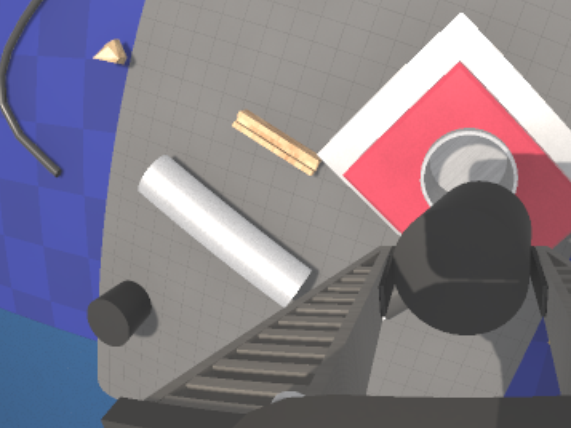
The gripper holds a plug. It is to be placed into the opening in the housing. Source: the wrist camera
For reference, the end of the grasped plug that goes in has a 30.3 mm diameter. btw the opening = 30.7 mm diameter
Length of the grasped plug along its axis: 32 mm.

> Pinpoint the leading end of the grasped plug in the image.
(481, 229)

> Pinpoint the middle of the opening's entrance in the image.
(469, 179)

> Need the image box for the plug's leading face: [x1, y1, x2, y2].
[432, 180, 531, 275]

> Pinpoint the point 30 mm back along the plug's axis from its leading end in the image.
(460, 271)

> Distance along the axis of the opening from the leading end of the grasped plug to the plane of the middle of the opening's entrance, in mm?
Unclear when looking along the axis: probably 21 to 40 mm. A side view would help.

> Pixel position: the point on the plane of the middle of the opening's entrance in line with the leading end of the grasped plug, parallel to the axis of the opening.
(478, 197)

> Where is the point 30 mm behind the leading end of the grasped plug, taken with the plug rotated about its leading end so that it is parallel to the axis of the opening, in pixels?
(485, 271)

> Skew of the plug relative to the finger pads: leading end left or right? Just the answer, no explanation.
right

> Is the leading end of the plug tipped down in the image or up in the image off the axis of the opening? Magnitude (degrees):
0 degrees

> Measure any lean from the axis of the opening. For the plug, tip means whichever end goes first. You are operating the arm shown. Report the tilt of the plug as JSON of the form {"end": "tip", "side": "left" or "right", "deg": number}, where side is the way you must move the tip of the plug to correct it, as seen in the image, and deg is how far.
{"end": "tip", "side": "left", "deg": 11}

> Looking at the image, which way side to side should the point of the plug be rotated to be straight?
Left

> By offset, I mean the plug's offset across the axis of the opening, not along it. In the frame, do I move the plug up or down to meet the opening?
up

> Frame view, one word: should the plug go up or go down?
up

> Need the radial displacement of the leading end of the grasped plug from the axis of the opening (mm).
7.1 mm

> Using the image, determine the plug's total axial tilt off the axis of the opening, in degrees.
11 degrees
